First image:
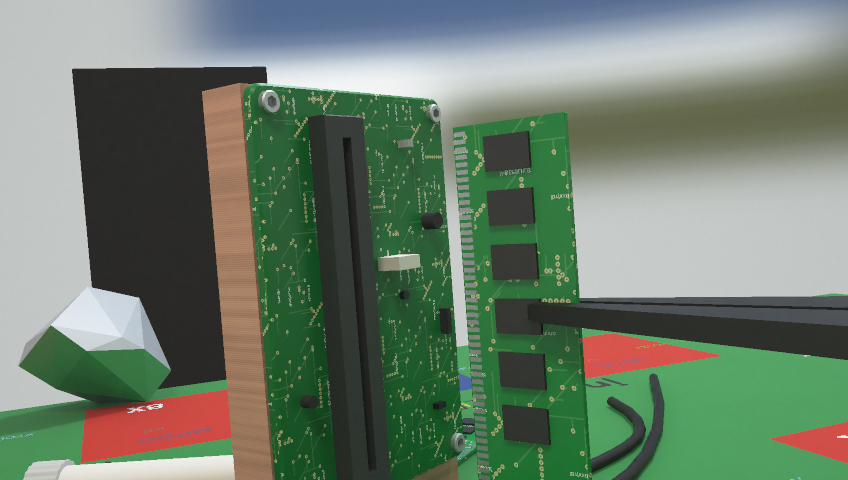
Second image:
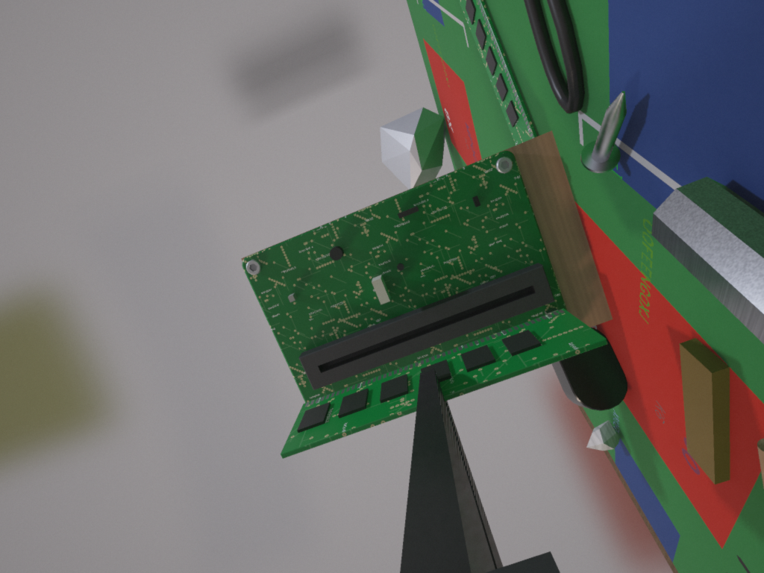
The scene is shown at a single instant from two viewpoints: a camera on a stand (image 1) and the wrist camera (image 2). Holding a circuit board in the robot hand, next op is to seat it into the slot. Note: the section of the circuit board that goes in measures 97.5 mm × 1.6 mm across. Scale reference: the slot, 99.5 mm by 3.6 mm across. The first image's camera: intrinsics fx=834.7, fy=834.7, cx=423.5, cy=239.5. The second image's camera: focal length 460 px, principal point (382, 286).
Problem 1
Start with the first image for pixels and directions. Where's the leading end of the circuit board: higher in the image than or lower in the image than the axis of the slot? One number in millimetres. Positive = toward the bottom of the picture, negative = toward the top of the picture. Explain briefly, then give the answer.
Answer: Leading end at (467, 309), slot at (359, 306)
Gap along the axis ≈ 37.9 mm
Pushed straight in, it lands at (361, 307)
Its miss has a component of 1.6 px toward the bottom of the picture
Scale that way ≈ 3.39 px/mm
Offset = 1.6 / 3.39 = 0.5 mm
Final answer: 0.5
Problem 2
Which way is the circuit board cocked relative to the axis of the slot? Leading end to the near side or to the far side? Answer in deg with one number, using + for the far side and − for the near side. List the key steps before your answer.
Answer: If it were straight, the circuit board would be seen about 56° from end-on
It's seen about 55° from end-on
Its back end leans 56 - 55 = 1° to the near side, so its leading end points to the far side
Final answer: 1
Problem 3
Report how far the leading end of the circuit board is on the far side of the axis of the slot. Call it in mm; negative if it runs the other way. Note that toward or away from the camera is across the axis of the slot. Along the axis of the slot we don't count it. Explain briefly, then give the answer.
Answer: The first image: leading end at (467, 309), slot at (359, 306)
The second image: leading end at (429, 359), slot at (423, 330)
Let g be the gap along the axis, d the offset away from the first image's camera, and s the offset downward in the first image
s ≈ 0.5 mm
In the first image it looks 28.8 mm out along the axis: 0.75 g + 0.67 d = 28.8
In the second image it looks 10.4 mm out along the axis: 0.29 g - 0.95 d - 0.05 s = 10.4
Solving: g = 37.9 mm, d = 0.6 mm
Final answer: 0.6
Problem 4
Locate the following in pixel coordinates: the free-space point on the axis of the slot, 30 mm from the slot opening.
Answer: (441, 307)
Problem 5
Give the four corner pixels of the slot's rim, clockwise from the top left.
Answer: (342, 139), (351, 139), (376, 467), (368, 471)
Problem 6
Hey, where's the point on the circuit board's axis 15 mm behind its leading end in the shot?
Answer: (515, 310)
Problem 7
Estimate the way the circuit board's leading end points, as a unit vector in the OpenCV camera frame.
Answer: [-0.79, 0.03, 0.61]
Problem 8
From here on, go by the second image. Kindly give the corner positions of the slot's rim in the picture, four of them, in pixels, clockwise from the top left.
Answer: (319, 365), (531, 285), (534, 293), (322, 372)
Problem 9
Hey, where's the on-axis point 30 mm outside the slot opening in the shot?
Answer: (427, 354)
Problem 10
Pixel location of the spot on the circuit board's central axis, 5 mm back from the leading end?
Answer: (430, 364)
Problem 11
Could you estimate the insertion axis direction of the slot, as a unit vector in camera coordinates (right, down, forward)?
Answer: [0.04, -0.20, 0.98]
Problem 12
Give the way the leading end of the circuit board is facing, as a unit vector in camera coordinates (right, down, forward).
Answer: [0.04, -0.20, 0.98]
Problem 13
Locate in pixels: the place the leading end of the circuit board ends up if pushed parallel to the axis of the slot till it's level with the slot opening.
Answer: (424, 328)
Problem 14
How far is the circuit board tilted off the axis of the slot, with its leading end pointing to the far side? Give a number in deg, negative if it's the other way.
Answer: 0
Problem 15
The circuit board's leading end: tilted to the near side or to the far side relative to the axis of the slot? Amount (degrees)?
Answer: 0°
